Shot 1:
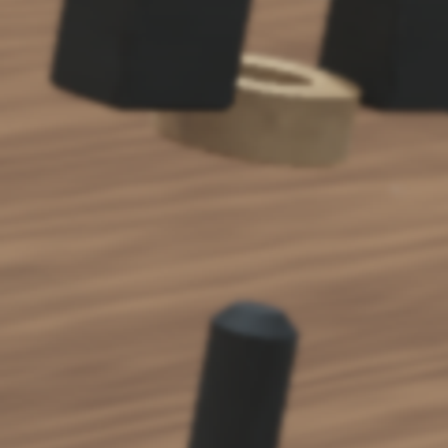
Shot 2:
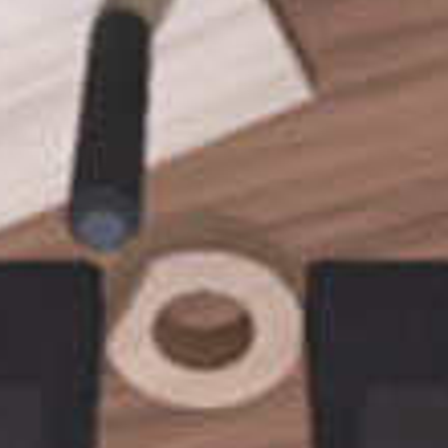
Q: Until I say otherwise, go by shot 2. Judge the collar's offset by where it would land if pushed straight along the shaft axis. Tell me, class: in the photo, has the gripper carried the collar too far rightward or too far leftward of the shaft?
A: It has carried it too far rightward.
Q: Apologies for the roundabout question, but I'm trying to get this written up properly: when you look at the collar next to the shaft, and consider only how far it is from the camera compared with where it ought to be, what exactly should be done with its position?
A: Move it farther from the camera
